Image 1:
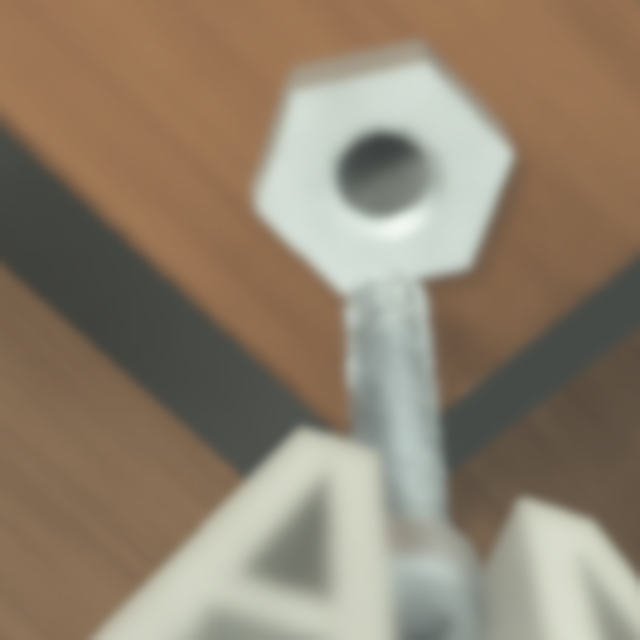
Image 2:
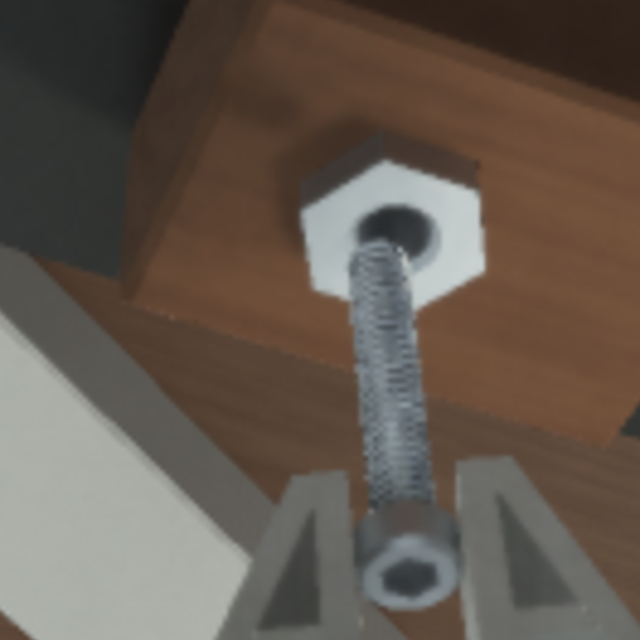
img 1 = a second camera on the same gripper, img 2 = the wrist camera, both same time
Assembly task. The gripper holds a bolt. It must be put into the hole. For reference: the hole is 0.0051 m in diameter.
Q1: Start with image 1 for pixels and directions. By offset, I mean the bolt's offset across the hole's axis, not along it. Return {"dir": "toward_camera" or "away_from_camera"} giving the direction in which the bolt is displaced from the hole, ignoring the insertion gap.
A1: {"dir": "away_from_camera"}
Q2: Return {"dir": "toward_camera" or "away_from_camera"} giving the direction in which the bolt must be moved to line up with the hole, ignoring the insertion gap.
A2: {"dir": "toward_camera"}
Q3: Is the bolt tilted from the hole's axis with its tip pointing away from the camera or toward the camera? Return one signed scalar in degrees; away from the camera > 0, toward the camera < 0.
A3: 1
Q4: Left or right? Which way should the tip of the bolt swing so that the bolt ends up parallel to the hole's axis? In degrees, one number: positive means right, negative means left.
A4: -2
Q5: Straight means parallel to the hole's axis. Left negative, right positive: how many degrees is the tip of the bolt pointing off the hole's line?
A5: 2°
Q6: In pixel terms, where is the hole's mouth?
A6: [384, 181]
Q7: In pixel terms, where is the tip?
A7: [386, 303]
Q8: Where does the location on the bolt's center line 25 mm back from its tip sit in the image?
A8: [405, 585]
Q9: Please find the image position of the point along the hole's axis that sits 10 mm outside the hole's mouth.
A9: [399, 267]
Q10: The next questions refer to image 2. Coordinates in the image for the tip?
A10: [377, 261]
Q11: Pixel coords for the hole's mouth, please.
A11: [394, 241]
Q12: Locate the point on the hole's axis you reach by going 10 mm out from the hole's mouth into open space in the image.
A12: [397, 340]
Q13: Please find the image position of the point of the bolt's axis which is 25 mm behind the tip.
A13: [406, 540]
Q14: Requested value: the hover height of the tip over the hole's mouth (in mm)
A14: 6.3 mm
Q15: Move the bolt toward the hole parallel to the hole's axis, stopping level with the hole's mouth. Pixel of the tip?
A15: [375, 199]
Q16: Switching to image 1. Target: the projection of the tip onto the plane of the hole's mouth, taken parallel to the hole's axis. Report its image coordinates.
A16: [377, 247]
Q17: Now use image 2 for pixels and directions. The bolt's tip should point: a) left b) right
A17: b
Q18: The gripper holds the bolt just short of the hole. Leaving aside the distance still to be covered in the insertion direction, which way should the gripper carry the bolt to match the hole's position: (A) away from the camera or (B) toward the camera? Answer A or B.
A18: A
